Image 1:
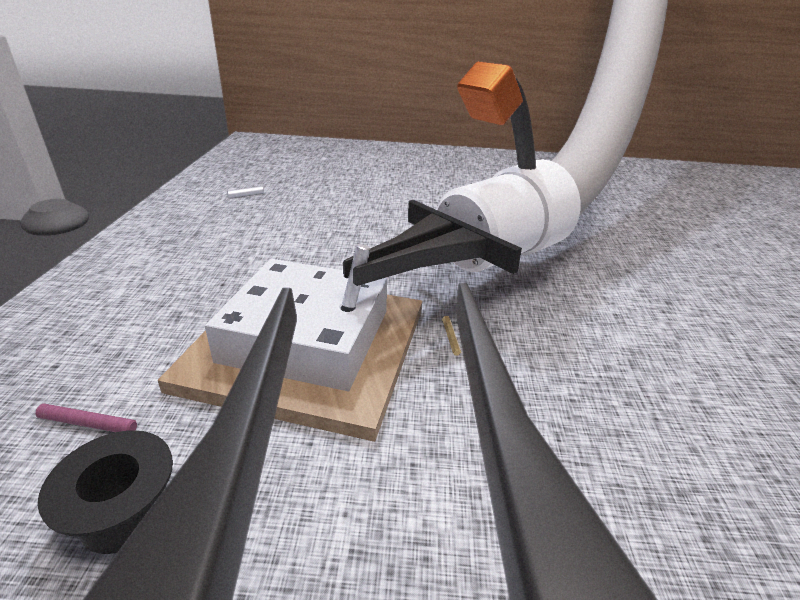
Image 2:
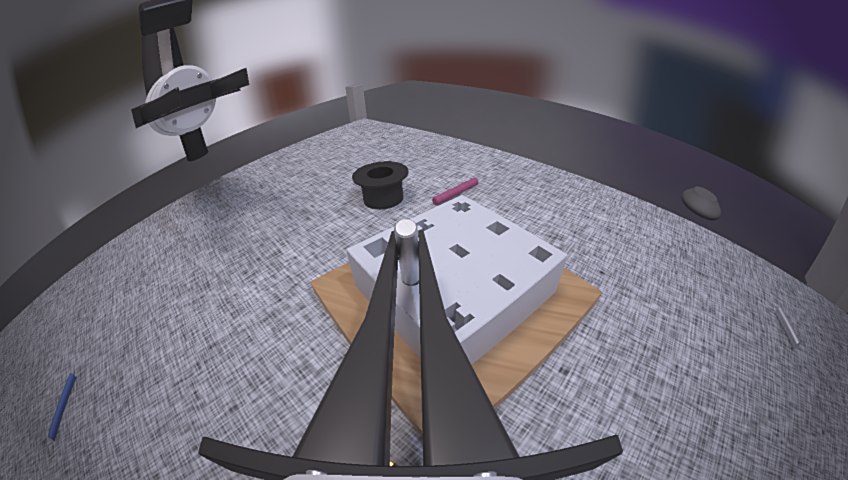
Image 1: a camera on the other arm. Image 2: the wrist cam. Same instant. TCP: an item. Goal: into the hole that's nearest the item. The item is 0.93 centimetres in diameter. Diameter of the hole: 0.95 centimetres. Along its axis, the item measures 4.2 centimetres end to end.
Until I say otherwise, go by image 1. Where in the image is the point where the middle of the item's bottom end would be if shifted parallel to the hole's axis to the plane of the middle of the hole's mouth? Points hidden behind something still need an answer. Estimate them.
(348, 307)

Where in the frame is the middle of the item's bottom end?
(348, 305)

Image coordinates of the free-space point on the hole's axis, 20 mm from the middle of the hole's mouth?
(347, 281)

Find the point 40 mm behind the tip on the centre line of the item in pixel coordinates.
(363, 248)

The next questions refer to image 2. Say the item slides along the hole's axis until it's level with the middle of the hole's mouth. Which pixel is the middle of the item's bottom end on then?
(410, 278)

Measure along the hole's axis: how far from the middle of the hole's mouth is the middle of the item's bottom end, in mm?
1.4 mm

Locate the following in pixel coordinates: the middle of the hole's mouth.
(412, 278)

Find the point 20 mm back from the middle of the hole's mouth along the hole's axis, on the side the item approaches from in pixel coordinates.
(409, 247)

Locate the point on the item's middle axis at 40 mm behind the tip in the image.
(405, 229)

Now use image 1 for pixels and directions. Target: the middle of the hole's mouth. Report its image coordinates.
(347, 306)

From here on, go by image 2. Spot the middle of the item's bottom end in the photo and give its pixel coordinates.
(410, 276)

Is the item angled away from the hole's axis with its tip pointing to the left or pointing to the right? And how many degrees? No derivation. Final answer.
0 deg

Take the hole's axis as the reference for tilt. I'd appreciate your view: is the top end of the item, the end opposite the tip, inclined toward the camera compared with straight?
Yes

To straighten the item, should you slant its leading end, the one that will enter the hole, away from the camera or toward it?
toward

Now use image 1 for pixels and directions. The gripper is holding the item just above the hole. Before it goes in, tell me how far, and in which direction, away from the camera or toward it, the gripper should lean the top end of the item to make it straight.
12 degrees, toward the camera

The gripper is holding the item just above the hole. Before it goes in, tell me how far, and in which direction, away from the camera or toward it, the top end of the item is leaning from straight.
12 degrees, away from the camera
